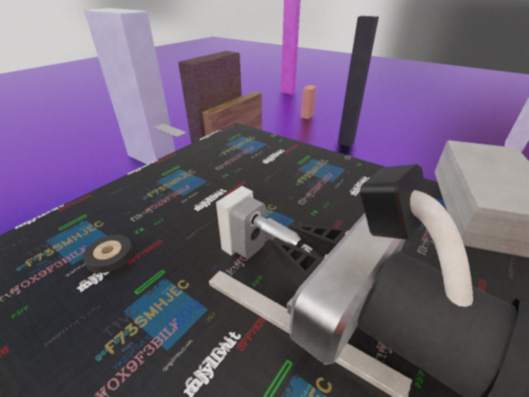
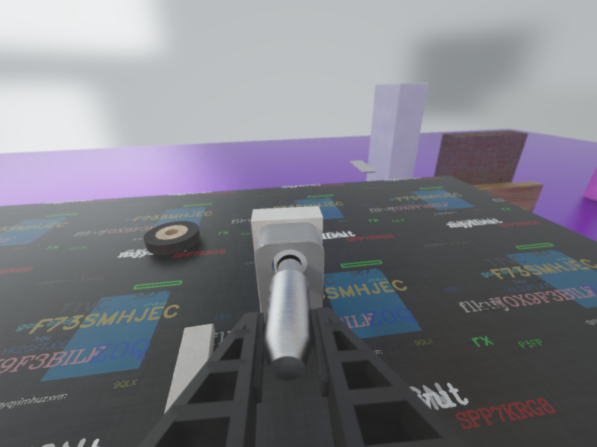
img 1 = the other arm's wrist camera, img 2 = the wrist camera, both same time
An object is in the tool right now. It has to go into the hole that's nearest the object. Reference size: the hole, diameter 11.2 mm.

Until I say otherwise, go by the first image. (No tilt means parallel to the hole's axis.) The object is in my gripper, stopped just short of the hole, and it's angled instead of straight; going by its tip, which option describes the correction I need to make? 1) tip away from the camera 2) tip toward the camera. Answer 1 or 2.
2
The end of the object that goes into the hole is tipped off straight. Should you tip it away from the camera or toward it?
toward
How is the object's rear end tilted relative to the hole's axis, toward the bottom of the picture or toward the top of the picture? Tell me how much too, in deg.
2° down
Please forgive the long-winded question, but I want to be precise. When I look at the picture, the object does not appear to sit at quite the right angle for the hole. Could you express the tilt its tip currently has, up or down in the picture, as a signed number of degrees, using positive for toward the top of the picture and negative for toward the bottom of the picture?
+2°
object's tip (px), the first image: (256, 219)
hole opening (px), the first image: (255, 218)
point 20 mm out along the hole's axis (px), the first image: (270, 227)
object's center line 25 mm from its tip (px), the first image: (275, 231)
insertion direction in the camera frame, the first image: [-0.77, -0.38, 0.51]
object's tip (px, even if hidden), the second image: (290, 266)
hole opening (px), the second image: (289, 264)
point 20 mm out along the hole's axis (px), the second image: (291, 292)
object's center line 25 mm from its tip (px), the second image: (289, 303)
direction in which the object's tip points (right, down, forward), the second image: [-0.01, -0.43, 0.90]
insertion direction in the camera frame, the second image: [-0.07, -0.45, 0.89]
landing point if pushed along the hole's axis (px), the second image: (289, 264)
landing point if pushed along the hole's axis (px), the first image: (255, 218)
